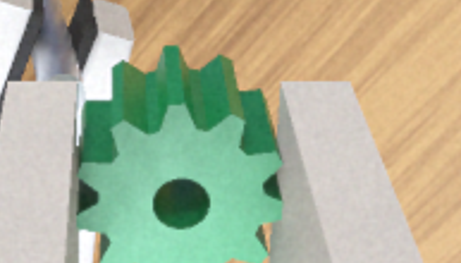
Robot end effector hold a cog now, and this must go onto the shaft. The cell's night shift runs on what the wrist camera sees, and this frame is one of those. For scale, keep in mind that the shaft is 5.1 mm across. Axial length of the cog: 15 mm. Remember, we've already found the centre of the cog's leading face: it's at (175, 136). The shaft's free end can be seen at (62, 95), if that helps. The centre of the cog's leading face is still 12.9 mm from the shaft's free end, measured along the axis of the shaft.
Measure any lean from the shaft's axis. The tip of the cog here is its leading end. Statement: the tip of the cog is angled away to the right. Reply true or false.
true
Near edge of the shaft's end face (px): (55, 75)
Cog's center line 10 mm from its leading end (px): (179, 181)
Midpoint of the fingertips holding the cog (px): (176, 185)
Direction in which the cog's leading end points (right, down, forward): [0.00, -0.48, 0.88]
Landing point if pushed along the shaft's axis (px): (155, 89)
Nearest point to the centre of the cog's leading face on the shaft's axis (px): (74, 144)
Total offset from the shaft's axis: 10.4 mm
